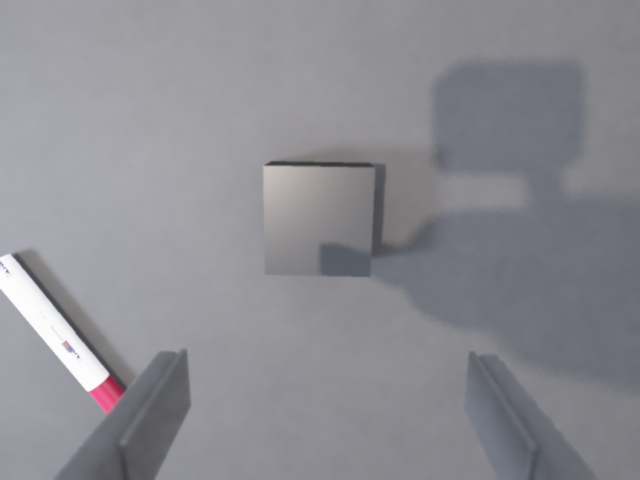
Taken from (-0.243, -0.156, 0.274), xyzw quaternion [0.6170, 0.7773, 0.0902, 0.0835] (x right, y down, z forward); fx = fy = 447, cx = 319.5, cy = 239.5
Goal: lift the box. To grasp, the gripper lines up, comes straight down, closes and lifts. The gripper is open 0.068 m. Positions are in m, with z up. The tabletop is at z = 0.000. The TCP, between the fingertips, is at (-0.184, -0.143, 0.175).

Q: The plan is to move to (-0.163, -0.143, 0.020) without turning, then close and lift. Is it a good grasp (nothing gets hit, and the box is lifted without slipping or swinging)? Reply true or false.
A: true

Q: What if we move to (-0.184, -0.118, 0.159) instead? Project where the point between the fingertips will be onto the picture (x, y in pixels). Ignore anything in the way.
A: (411, 365)

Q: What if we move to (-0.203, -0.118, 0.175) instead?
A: (444, 333)

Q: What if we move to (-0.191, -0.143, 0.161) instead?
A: (333, 328)

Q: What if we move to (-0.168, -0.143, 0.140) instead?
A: (316, 365)

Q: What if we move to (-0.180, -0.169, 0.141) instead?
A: (246, 316)

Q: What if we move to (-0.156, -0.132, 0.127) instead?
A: (339, 381)
